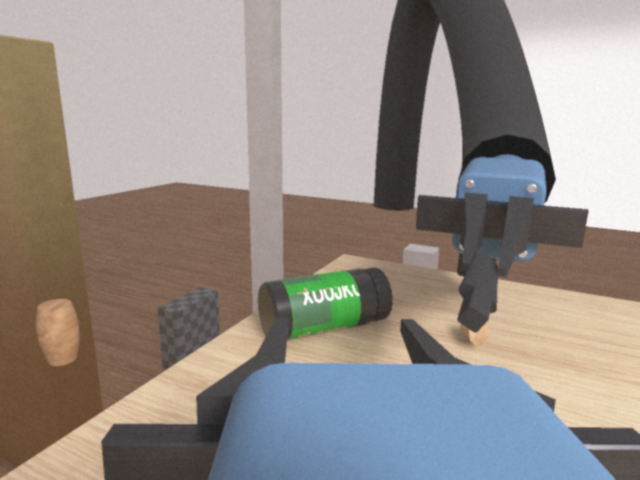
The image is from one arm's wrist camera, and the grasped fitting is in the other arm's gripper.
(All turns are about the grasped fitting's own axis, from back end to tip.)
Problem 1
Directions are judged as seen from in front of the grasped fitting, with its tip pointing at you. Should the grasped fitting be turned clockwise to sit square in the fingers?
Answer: no
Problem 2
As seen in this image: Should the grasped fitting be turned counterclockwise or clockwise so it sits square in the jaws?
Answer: counterclockwise
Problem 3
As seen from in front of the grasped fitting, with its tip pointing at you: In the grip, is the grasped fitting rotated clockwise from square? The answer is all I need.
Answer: yes
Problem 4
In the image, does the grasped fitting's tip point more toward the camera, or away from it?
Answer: toward
